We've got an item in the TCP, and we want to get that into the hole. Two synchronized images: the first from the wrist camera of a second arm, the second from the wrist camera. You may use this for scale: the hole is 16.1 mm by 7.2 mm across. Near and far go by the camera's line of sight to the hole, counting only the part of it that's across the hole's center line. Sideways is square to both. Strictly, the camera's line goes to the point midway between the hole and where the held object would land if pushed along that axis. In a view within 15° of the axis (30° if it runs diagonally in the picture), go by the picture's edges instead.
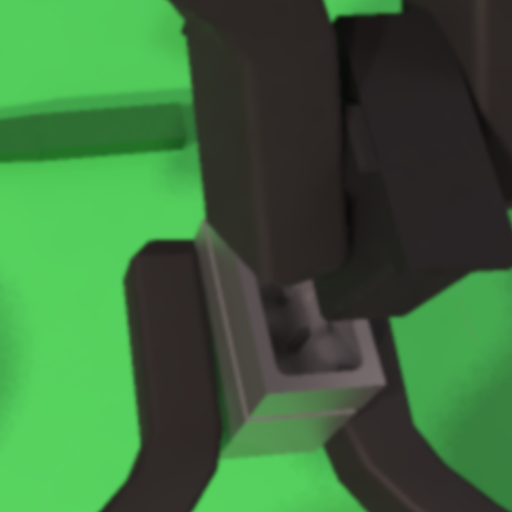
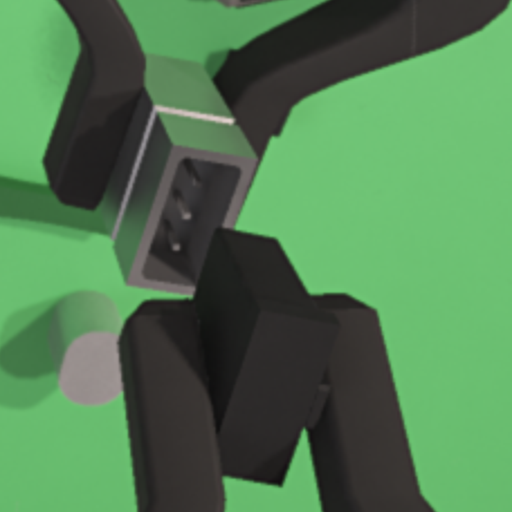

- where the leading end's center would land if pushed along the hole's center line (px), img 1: (297, 278)
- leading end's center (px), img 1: (338, 215)
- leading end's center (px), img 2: (225, 298)
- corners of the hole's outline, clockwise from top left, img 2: (180, 156), (243, 167), (200, 288), (139, 278)
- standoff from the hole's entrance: 13.7 mm
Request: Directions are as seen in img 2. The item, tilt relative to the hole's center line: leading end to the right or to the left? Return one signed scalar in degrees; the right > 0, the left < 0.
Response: 0
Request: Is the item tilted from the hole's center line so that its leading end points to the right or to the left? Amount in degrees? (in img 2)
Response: 0°
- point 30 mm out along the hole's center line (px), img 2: (275, 411)
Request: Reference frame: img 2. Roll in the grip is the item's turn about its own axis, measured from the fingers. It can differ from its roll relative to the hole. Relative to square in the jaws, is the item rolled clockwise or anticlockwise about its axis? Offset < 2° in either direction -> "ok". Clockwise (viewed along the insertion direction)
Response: clockwise
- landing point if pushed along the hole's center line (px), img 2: (190, 223)
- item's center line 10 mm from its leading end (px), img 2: (251, 356)
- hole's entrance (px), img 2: (190, 223)
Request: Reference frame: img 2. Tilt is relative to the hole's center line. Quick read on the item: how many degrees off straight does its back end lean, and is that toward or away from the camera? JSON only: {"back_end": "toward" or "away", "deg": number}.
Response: {"back_end": "toward", "deg": 5}
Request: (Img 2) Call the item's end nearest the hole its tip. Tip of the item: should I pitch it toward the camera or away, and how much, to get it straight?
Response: Toward, 5°
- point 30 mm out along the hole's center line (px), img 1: (401, 116)
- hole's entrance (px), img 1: (297, 276)
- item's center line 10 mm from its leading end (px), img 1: (386, 168)
